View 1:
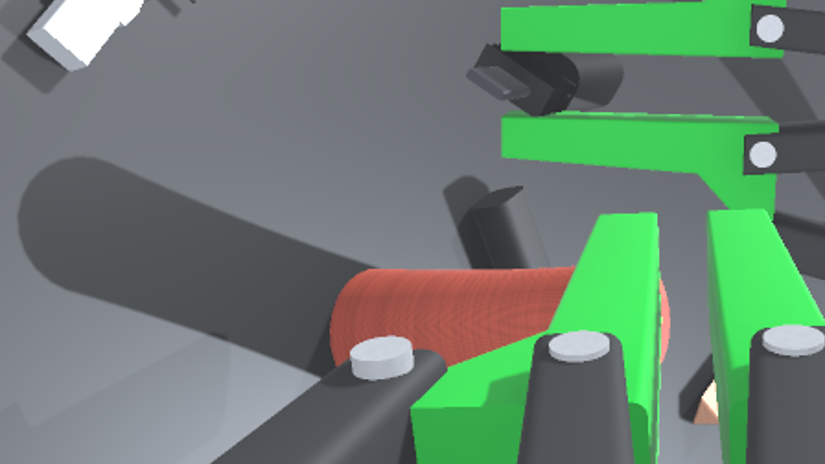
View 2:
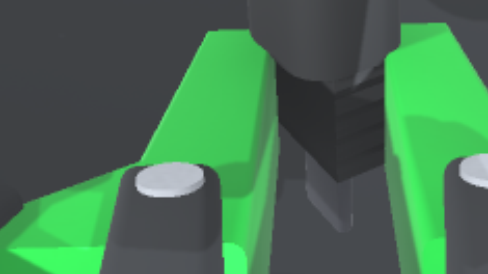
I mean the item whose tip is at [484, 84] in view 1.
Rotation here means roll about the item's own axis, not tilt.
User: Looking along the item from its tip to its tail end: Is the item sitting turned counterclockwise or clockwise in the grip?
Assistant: clockwise

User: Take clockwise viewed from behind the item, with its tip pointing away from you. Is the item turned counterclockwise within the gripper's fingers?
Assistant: yes

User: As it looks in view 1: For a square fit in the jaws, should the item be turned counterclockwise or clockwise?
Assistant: counterclockwise

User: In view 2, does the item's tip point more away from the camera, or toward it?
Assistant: away

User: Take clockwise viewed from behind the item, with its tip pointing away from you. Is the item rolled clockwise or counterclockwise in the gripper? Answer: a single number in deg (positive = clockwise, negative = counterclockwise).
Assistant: -30
